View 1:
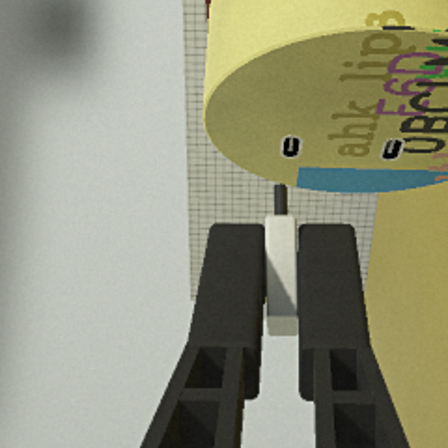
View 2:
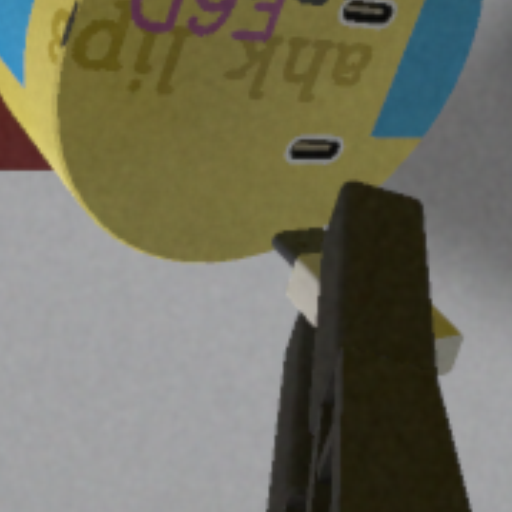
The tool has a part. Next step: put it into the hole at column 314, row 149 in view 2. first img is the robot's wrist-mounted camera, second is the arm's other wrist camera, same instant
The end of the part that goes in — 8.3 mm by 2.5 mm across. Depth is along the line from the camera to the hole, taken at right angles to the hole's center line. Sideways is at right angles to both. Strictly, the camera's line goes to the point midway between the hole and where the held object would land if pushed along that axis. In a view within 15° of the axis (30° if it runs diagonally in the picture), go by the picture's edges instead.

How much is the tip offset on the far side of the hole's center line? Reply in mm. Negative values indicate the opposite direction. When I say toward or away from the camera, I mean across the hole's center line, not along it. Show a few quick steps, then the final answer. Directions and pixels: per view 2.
View 2: tip at [297, 236], hole at [314, 149]
View 1: tip at [280, 192], hole at [291, 147]
Let g be the gap along the axis, d the offset away from view 2's camera, and s the offset downward in view 2
s ≈ 9.8 mm
In view 2 it looks 5.7 mm out along the axis: 0.75 g + 0.66 d - 0.02 s = 5.7
In view 1 it looks -2.1 mm across the axis (right is positive): -0.59 d - 0.81 s = -2.1
Solving: g = 16.6 mm, d = -9.9 mm
Final answer: -9.9
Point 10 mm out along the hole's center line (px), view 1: [291, 190]
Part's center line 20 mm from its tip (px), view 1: [282, 299]
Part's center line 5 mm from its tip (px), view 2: [319, 259]
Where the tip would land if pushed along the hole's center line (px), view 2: [231, 166]
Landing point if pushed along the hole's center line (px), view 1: [280, 115]
